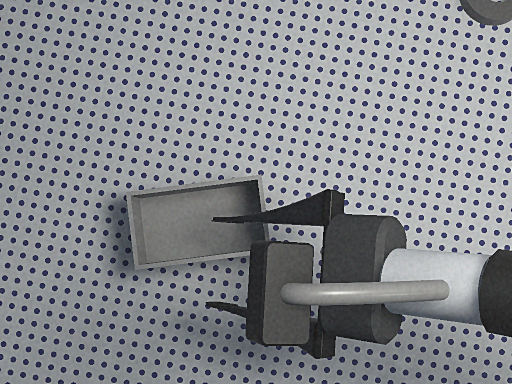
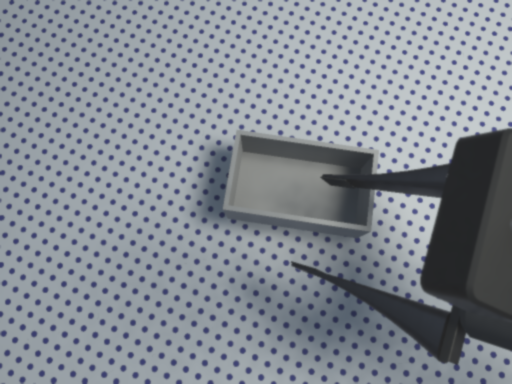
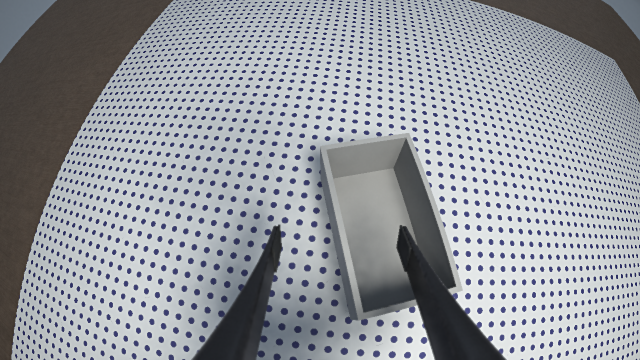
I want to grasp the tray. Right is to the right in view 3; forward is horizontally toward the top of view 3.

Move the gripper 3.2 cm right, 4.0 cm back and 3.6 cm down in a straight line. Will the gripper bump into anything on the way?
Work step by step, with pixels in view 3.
Path of the gripper's tip: [340, 236] to [384, 304]
Height above the table: 6.5 cm to 2.9 cm
After 3.0 cm, a finger hits the tray at [425, 297].
Answer: Yes
